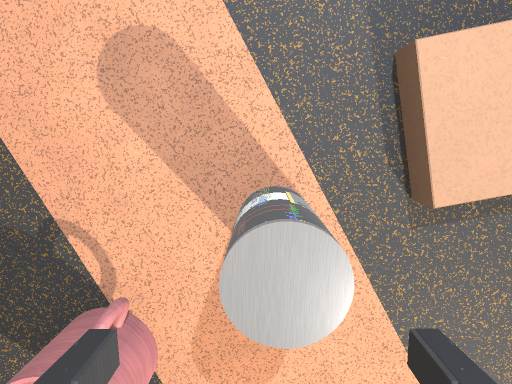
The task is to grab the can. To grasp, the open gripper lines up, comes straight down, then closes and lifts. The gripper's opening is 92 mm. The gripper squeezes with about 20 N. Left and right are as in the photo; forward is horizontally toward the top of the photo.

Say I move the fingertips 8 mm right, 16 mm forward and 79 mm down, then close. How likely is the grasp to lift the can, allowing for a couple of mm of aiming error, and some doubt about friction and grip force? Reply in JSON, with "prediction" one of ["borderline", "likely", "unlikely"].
{"prediction": "borderline"}

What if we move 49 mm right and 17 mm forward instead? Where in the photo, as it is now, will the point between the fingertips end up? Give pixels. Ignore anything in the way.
(421, 298)

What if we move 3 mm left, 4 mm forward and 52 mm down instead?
(255, 270)

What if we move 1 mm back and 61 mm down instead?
(261, 271)

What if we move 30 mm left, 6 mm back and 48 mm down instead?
(198, 292)

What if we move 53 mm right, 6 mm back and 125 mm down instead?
(335, 242)

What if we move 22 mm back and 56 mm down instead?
(261, 314)

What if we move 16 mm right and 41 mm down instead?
(297, 287)
